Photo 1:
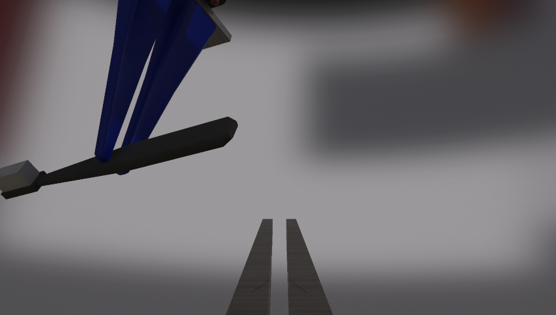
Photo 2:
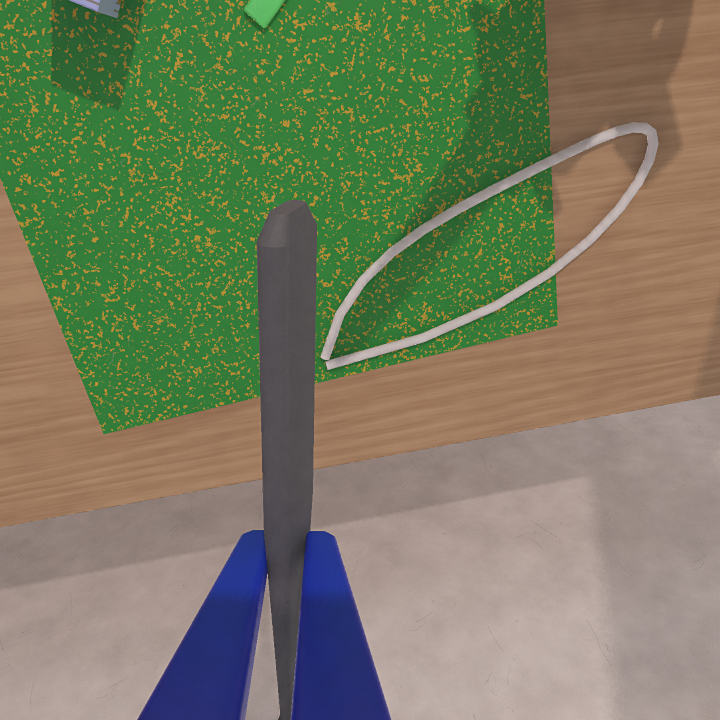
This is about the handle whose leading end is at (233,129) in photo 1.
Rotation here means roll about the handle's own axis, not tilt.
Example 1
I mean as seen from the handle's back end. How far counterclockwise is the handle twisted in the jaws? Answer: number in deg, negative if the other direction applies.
16

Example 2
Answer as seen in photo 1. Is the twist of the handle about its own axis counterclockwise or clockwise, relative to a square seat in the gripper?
clockwise

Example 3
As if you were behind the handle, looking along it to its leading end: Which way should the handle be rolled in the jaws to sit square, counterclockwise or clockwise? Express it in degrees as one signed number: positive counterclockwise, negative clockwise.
-16
